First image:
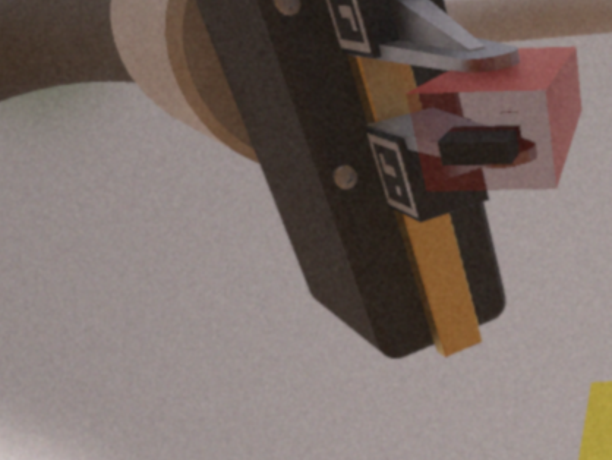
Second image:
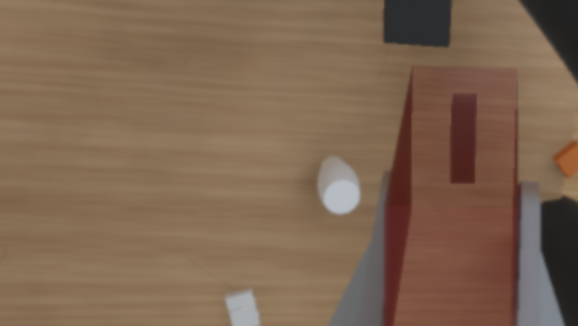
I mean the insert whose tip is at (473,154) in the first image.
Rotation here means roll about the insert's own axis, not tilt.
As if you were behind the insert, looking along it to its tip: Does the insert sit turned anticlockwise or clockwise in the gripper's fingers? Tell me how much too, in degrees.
3 degrees anticlockwise
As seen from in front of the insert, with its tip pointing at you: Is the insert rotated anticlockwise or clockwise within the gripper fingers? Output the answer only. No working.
Clockwise
